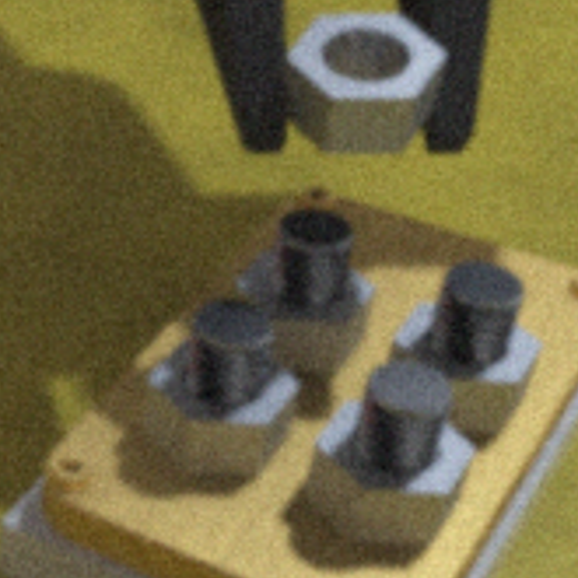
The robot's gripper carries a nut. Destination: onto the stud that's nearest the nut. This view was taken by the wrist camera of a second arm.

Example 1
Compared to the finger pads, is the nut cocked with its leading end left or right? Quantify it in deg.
right, 3°
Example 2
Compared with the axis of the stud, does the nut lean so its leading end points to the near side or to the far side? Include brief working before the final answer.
If it were straight, the nut would be seen about 62° from end-on
It's seen about 52° from end-on
Its top leans 62 - 52 = 10° to the near side, so its leading end points to the far side
=> far side
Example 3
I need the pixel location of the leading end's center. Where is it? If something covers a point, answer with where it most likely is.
(355, 112)
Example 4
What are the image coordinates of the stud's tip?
(316, 227)
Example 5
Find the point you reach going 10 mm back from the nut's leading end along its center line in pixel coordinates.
(365, 56)
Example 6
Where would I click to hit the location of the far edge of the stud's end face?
(320, 207)
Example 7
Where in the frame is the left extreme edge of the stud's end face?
(278, 221)
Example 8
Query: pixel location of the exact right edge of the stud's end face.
(354, 233)
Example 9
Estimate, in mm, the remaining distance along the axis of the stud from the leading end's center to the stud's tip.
19.2 mm
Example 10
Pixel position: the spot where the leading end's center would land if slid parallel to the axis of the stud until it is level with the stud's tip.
(332, 223)
